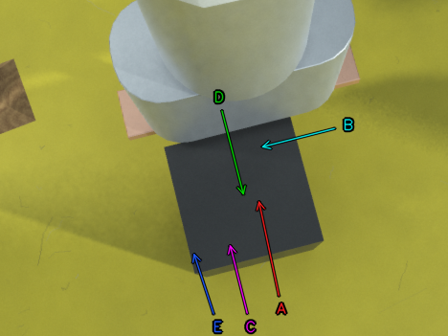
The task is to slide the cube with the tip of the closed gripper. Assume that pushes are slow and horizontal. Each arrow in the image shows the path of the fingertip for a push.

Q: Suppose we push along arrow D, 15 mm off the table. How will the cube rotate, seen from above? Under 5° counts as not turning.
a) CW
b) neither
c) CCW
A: b
